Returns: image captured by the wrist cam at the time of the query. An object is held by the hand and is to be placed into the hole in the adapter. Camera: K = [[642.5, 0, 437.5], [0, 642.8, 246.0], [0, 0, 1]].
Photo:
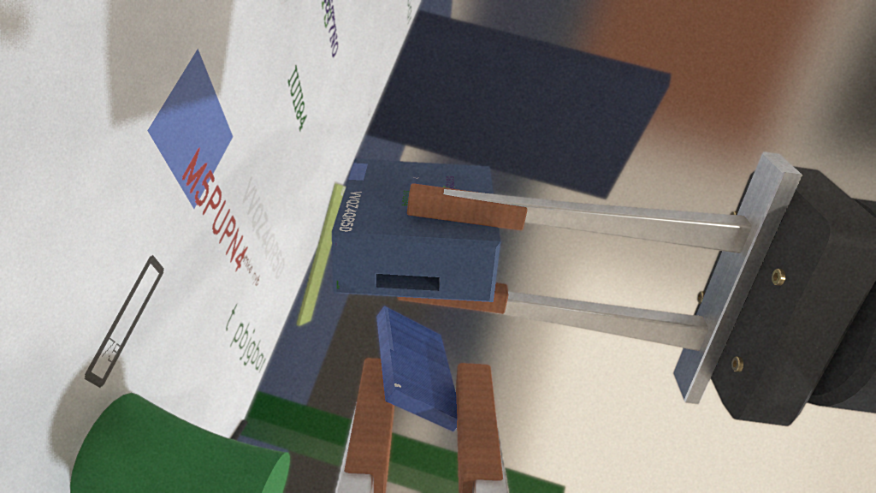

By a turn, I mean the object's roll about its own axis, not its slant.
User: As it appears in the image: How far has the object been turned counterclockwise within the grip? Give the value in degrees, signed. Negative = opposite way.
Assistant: -32

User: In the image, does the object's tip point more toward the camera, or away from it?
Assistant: away

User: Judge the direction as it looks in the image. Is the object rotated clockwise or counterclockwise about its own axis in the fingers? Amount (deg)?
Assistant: clockwise, 32°
